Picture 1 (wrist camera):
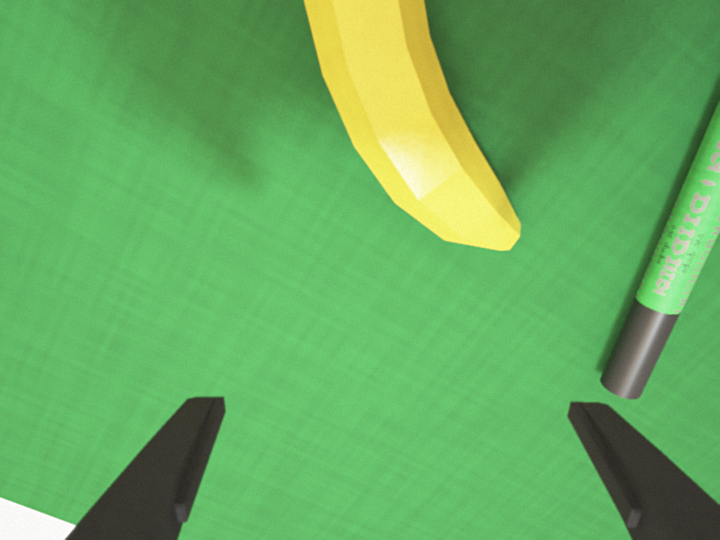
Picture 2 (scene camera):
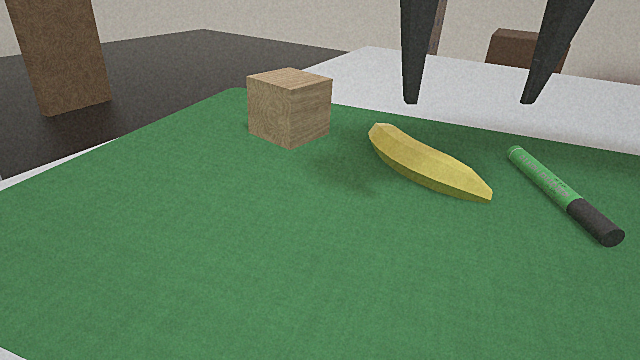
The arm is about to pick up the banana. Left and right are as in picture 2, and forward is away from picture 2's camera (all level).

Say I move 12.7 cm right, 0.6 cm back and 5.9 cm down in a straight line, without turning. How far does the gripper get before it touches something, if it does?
All the way
